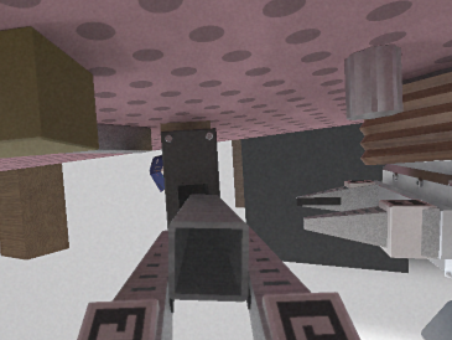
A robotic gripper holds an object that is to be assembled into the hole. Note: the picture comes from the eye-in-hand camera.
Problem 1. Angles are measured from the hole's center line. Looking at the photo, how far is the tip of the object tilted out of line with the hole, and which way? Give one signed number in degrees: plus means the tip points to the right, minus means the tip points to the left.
6.2°
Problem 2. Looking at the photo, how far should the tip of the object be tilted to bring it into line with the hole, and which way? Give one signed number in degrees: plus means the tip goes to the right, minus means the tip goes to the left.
-6.2°
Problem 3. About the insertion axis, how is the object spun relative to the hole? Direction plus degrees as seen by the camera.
CW 4.3°
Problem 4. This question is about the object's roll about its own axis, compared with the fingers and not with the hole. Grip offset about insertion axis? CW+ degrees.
+4.3°
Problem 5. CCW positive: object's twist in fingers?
-4.3°
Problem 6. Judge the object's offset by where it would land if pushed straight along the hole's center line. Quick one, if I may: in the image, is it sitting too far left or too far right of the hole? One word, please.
right
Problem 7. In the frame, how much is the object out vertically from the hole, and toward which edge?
6.0 mm, toward the bottom edge
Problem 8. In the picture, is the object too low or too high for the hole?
It's too low in the picture.
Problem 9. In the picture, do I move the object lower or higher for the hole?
Move it higher in the picture.
